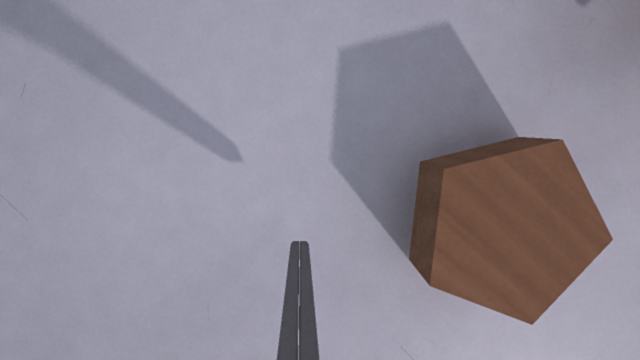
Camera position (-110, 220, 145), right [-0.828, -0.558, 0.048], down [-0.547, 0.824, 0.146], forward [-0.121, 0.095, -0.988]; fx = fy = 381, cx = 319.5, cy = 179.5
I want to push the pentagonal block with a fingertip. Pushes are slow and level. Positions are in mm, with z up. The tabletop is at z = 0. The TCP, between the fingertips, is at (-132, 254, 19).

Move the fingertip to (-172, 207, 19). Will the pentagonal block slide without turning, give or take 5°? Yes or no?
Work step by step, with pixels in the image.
The push goes from (299, 244) to (474, 193).
In the image, it goes mostly right.
The center of mass is at (497, 223). Projected to the push's height, it's at (506, 228).
The push's line passes above the center of mass.
Pushing right, above the center of mass, turns it clockwise.
Answer: No

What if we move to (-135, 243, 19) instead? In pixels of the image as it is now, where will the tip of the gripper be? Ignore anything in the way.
(325, 221)
